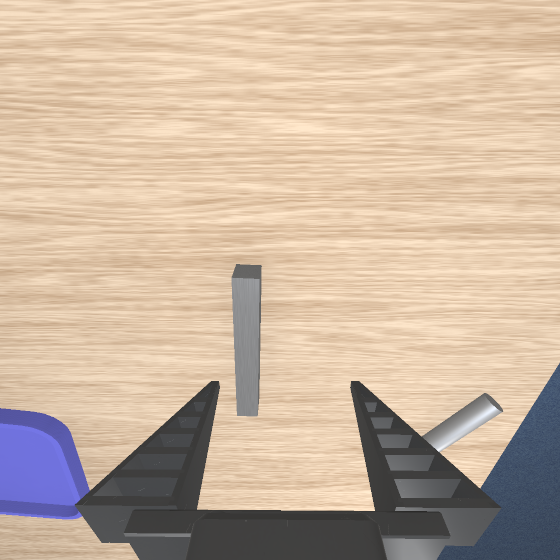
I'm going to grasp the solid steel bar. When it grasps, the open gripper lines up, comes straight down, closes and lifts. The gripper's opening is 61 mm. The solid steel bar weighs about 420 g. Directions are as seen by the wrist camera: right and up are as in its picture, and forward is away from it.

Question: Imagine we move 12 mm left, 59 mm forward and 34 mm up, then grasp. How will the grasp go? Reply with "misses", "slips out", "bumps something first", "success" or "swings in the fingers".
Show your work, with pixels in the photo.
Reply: Open fingertips: [219, 302] and [310, 301]
Their height above the table: 23 mm
Way in: clear.
Between the pads: nothing. They close 2 mm short of it.
Answer: misses
